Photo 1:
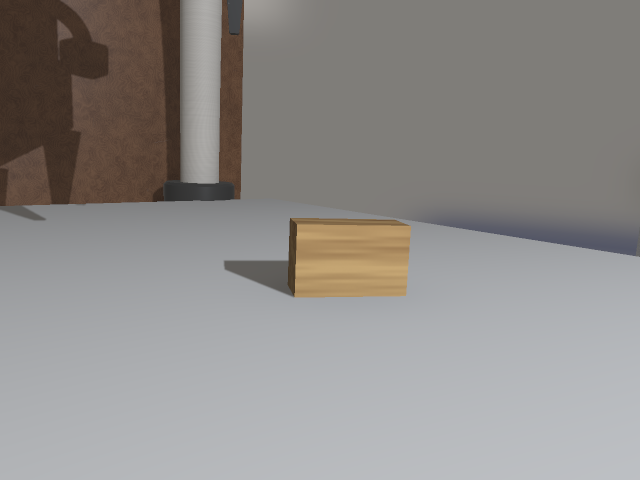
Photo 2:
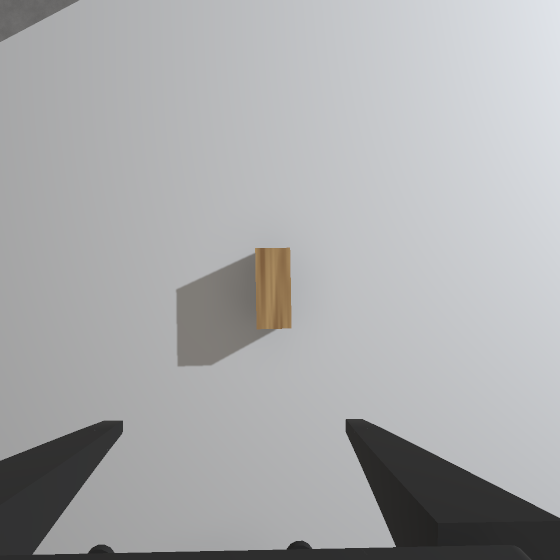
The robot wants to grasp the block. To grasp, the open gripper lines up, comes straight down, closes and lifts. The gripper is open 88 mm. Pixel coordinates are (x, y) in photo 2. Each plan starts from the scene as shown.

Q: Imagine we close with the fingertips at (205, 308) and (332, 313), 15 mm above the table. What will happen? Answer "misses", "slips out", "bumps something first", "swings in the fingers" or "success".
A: success

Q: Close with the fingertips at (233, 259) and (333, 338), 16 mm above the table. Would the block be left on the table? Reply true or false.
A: false

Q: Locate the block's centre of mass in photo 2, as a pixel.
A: (272, 288)

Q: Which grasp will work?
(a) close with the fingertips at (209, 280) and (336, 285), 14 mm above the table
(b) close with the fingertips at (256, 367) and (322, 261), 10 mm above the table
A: (a)

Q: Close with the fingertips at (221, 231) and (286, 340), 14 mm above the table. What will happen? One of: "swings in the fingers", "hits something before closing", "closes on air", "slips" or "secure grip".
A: slips

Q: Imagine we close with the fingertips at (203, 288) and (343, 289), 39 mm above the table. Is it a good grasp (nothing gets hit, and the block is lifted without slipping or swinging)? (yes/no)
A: no
